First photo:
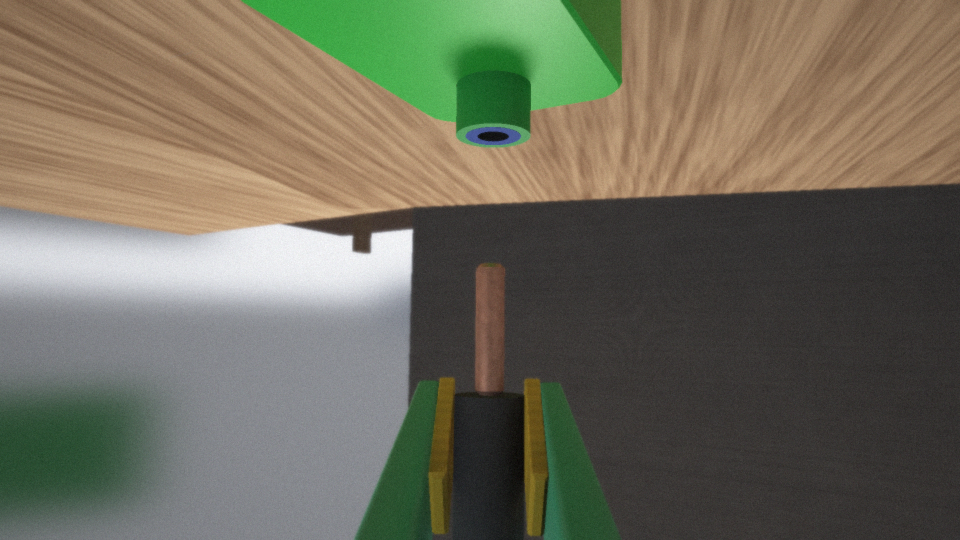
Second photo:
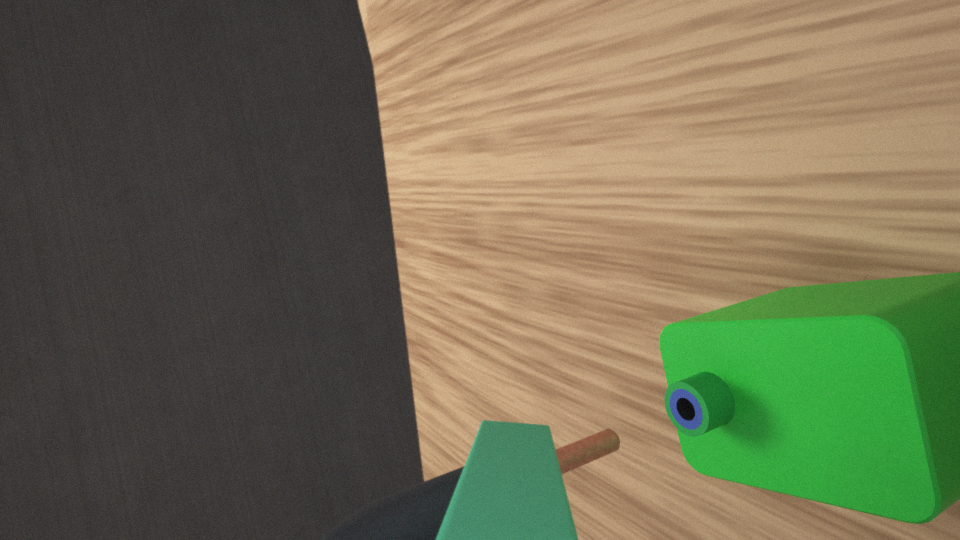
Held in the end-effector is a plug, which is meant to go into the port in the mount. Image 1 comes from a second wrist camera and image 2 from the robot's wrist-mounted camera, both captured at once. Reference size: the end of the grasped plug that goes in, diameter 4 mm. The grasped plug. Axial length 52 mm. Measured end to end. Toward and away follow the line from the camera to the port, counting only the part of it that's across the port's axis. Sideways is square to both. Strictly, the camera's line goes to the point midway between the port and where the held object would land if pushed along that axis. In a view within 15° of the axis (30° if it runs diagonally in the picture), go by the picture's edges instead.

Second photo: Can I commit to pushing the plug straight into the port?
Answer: Yes. It's lined up and straight, so slide it straight in.
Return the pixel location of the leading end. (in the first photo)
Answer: x=490, y=264
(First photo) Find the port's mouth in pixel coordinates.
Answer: x=493, y=136
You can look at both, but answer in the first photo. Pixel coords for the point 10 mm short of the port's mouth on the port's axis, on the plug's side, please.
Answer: x=492, y=204
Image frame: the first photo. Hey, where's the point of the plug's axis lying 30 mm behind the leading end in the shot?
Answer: x=488, y=485
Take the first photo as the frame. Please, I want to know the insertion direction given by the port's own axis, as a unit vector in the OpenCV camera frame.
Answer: [0.01, -0.99, 0.11]
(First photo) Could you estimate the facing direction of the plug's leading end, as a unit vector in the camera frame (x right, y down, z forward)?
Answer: [0.01, -0.99, 0.11]
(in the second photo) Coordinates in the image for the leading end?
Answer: x=614, y=438
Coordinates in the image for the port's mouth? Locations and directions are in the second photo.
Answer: x=685, y=409
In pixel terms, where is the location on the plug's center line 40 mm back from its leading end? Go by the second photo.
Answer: x=407, y=524
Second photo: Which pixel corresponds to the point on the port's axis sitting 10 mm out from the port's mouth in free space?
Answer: x=648, y=424
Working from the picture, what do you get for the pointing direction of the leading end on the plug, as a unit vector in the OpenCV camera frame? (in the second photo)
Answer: [0.85, -0.18, 0.49]
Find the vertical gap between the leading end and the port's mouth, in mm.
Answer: 18.5 mm
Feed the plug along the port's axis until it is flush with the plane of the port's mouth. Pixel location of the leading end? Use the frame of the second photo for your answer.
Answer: x=686, y=408
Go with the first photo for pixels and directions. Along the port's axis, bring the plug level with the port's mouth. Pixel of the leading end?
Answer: x=491, y=135
